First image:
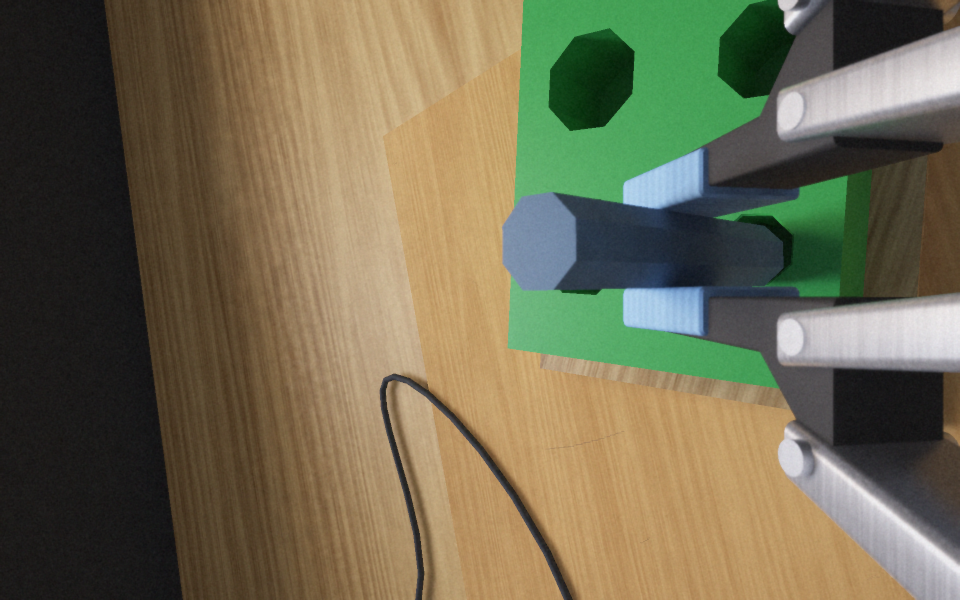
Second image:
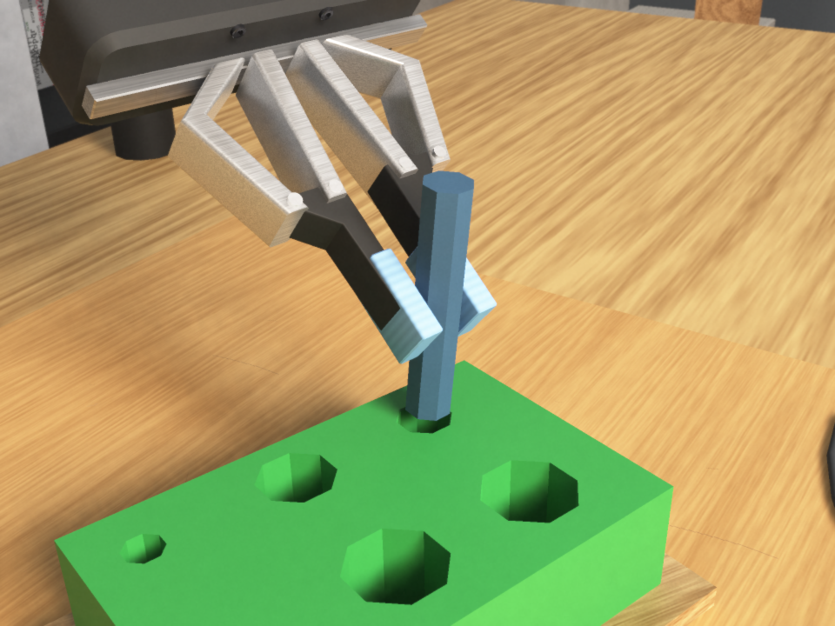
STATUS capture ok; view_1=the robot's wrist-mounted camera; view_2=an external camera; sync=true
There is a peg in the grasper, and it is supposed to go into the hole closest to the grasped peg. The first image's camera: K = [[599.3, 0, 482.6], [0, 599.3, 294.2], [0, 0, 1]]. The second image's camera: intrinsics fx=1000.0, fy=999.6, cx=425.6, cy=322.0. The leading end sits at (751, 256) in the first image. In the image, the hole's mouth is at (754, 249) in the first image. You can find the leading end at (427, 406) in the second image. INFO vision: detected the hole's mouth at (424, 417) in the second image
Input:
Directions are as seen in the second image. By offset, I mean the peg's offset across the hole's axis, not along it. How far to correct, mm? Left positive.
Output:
1 mm
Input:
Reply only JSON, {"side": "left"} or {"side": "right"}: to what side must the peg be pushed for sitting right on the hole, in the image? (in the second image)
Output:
{"side": "left"}
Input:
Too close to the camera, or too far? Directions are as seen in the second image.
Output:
Too far.
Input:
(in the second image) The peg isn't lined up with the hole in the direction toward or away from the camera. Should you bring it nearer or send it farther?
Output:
Nearer
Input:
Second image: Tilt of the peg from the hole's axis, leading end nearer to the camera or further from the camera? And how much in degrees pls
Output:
4° further
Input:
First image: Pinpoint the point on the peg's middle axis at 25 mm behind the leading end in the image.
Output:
(705, 253)
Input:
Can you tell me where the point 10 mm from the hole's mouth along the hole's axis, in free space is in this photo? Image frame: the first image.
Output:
(742, 246)
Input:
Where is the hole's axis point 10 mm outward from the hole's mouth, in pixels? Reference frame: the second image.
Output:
(423, 391)
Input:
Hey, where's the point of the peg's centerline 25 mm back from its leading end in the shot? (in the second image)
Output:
(433, 343)
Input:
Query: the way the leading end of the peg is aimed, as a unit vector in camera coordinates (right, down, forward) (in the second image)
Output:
[-0.07, 0.84, 0.55]
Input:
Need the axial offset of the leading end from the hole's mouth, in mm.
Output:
3
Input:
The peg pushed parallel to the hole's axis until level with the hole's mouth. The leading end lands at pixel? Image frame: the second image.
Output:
(428, 414)
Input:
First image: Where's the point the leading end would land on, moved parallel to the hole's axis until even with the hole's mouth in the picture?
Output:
(755, 257)
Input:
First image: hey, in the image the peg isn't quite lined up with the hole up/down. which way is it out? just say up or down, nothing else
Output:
down
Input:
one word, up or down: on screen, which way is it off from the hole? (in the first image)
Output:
down
